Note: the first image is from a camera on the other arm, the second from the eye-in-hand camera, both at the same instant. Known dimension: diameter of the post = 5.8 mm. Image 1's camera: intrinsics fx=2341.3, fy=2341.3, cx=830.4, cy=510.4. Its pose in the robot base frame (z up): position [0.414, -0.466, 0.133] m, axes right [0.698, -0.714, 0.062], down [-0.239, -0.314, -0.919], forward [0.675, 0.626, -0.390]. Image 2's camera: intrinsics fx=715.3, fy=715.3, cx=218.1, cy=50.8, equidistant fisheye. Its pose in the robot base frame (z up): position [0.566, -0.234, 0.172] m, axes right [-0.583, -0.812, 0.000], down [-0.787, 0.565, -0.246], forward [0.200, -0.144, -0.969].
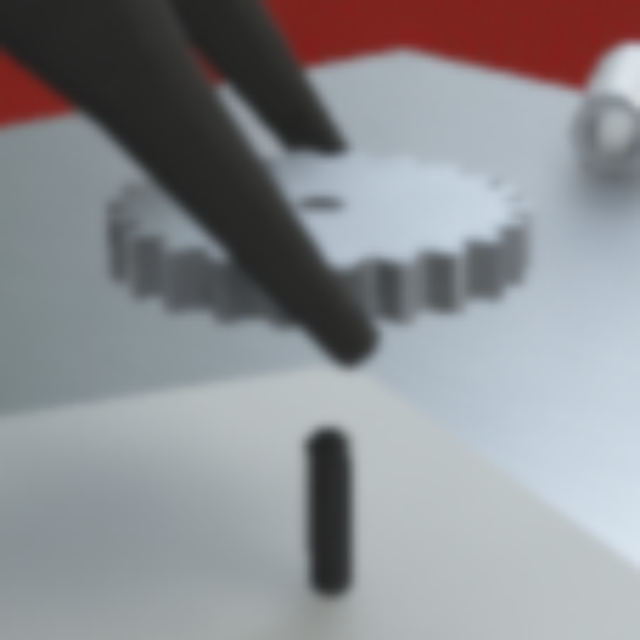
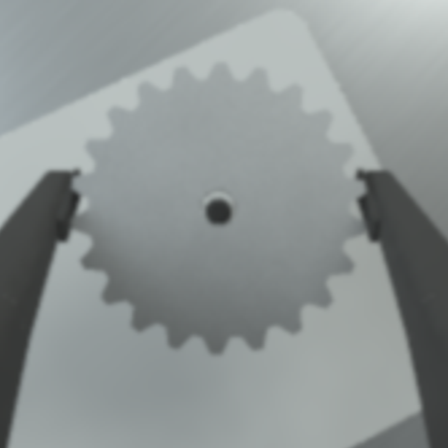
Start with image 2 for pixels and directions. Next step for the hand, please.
It's lined up and straight, so guide it straight on.
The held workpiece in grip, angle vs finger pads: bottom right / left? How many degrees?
0°
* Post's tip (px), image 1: (327, 430)
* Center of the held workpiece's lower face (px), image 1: (322, 263)
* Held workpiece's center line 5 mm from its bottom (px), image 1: (321, 223)
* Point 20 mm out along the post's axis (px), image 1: (324, 276)
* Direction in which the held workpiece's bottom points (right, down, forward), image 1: [-0.06, 0.92, 0.39]
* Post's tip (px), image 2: (218, 211)
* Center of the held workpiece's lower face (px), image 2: (218, 209)
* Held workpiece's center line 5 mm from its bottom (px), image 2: (218, 208)
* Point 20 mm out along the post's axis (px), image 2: (218, 208)
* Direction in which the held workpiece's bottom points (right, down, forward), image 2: [0.00, 0.24, 0.97]
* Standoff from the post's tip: 21.5 mm
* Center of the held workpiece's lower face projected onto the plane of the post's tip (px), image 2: (218, 212)
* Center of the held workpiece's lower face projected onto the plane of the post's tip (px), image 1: (326, 430)
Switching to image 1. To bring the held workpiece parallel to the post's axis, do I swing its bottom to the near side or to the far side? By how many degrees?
0°
